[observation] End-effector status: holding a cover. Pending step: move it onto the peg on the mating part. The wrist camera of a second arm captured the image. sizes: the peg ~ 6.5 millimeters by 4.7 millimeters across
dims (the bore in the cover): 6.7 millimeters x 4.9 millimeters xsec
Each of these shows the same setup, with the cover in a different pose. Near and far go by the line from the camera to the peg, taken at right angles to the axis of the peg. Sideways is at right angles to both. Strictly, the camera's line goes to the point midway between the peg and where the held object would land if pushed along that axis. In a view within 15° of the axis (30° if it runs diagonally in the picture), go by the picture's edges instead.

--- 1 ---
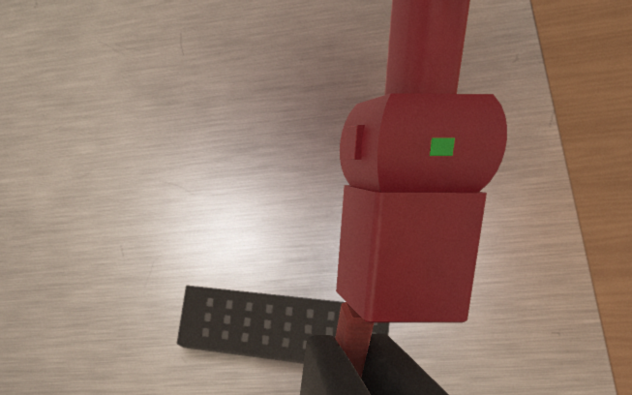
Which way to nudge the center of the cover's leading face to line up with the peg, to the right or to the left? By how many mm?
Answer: 5.6 mm left
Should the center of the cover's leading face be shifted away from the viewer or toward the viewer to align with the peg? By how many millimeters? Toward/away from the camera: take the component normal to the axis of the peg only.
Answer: 4.5 mm away
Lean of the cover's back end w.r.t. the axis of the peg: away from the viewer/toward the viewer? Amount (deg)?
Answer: 18.0 degrees away
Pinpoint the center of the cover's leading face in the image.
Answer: (395, 305)
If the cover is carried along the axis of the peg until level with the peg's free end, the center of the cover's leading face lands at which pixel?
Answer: (388, 331)

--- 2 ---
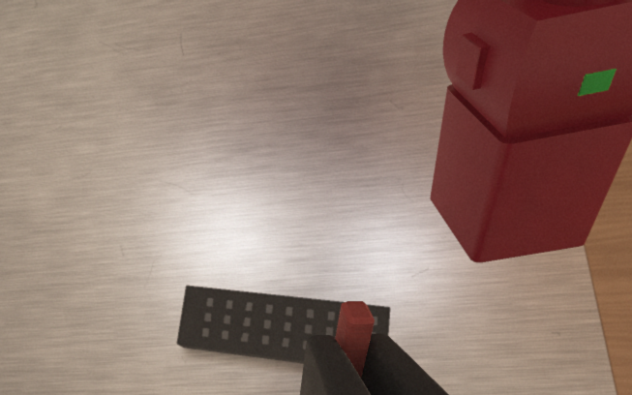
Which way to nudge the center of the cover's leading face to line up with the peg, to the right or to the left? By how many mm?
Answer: 16.8 mm left
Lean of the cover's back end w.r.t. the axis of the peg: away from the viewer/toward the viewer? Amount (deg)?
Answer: 13.4 degrees toward
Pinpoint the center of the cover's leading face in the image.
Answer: (500, 219)
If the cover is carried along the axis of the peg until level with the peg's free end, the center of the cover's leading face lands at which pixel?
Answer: (464, 320)

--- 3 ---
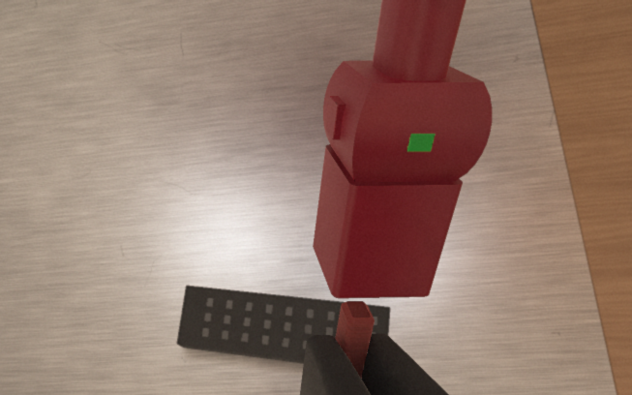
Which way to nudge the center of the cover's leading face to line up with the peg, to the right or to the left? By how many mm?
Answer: 0.0 mm
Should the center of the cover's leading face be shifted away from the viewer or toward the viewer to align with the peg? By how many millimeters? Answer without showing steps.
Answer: 0.0 mm
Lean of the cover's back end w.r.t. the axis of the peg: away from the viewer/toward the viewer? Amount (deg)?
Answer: 0.0 degrees
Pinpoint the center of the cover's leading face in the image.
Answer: (366, 269)
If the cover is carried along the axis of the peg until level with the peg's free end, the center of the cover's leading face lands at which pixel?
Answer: (358, 309)

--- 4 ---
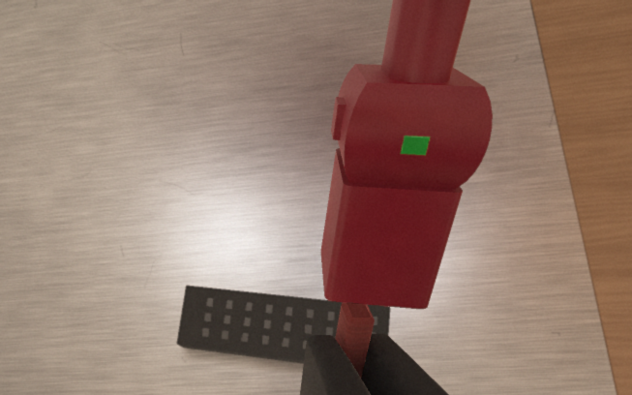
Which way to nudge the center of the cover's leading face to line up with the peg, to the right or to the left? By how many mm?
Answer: 0.7 mm left
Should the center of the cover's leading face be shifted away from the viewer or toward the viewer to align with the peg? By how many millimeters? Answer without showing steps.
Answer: 2.0 mm away
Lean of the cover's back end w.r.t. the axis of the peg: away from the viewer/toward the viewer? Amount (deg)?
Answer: 2.0 degrees away
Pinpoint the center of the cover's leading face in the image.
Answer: (369, 277)
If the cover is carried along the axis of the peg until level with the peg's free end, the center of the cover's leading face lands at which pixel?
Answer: (361, 316)

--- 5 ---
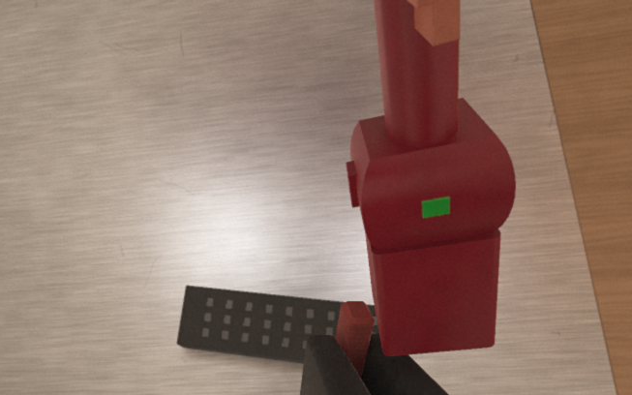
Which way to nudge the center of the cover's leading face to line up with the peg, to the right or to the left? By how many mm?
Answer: 10.7 mm left
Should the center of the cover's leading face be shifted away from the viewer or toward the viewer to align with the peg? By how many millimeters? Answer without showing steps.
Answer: 3.5 mm away
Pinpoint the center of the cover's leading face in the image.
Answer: (427, 316)
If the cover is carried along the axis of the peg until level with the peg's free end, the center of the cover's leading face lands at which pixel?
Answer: (421, 336)
